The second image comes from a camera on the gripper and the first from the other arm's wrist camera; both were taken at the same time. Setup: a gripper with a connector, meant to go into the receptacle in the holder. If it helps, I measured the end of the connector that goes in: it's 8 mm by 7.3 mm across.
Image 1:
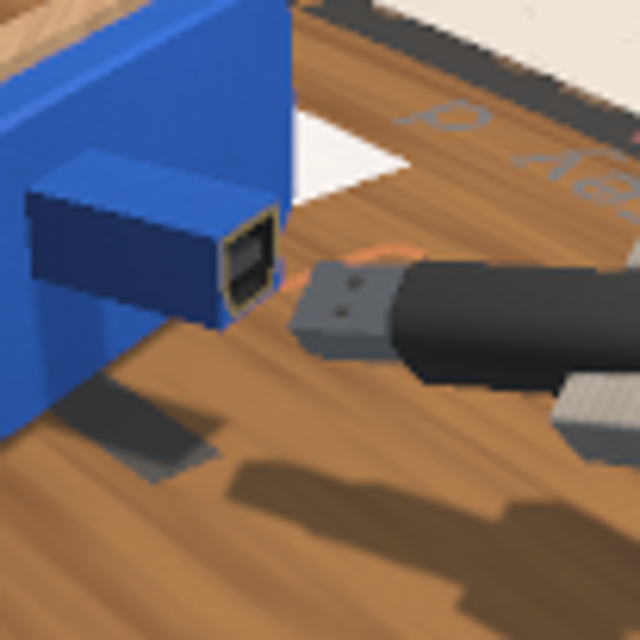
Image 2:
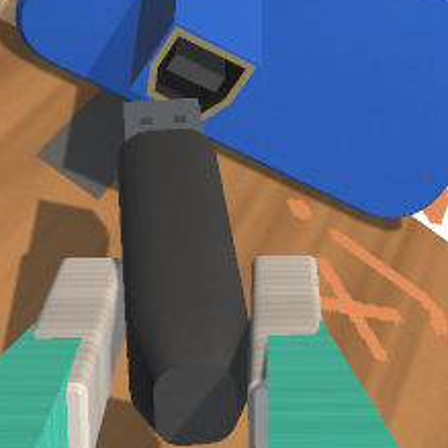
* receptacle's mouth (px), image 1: (250, 263)
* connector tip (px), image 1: (316, 315)
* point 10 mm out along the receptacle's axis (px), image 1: (335, 286)
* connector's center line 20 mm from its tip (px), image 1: (493, 327)
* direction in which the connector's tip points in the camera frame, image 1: [-0.81, -0.18, 0.55]
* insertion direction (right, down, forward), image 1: [-0.84, -0.35, 0.42]
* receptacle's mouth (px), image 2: (195, 77)
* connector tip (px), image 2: (161, 129)
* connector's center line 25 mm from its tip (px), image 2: (175, 239)
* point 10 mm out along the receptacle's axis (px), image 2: (191, 128)
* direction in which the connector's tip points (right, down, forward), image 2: [-0.15, -0.37, 0.92]
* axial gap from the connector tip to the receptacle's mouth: 9.4 mm
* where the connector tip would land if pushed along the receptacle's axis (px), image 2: (166, 82)
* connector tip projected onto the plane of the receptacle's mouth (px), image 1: (237, 292)
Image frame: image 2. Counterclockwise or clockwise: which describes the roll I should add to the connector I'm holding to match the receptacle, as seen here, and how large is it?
Clockwise, 31°.
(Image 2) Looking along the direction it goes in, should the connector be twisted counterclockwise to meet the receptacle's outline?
No.
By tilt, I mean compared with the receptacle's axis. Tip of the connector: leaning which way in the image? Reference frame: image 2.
Left
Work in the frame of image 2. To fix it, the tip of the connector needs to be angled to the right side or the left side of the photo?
It needs to be angled to the right side.
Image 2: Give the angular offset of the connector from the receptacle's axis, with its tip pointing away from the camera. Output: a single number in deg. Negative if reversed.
11
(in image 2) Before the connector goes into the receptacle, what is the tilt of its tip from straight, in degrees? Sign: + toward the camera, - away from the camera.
-11°
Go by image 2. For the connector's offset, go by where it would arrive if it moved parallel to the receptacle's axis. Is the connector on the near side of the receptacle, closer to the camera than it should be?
No
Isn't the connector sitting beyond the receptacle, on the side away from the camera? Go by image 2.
Yes
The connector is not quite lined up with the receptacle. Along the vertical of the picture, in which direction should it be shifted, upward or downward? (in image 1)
Upward
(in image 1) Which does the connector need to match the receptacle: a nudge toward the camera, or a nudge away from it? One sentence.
It needs a nudge away from the camera.
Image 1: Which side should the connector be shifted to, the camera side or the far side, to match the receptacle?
The far side, 0.9 mm.
